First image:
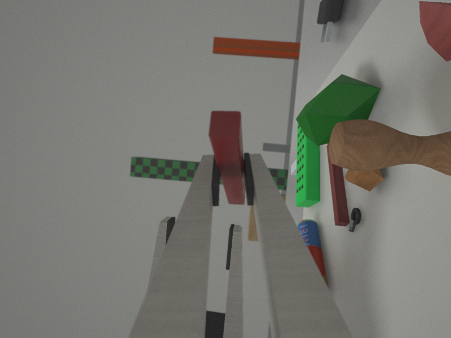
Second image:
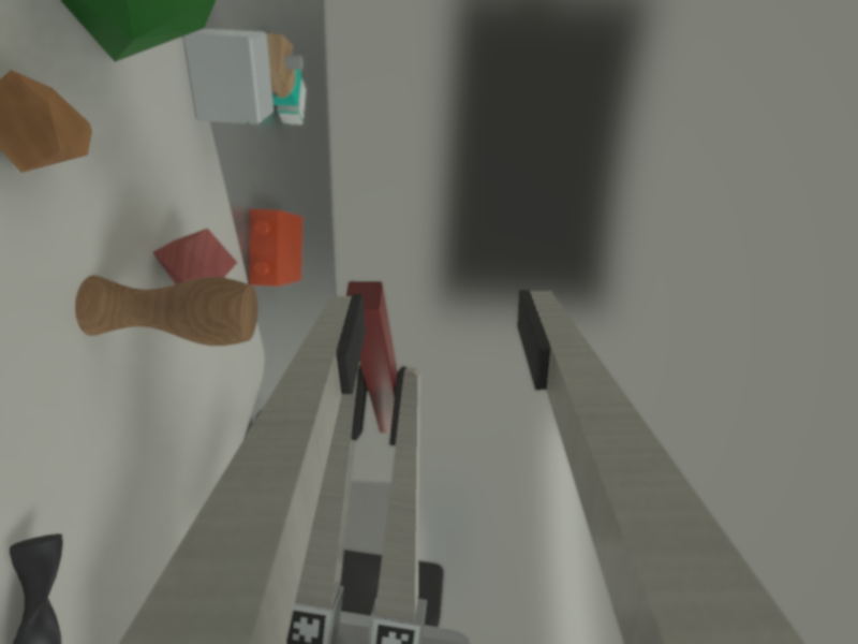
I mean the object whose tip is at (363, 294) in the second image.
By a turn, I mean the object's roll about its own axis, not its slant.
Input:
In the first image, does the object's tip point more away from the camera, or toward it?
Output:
away

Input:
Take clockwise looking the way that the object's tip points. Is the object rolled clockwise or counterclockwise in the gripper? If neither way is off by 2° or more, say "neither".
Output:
clockwise

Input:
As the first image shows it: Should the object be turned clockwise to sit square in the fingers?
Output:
no
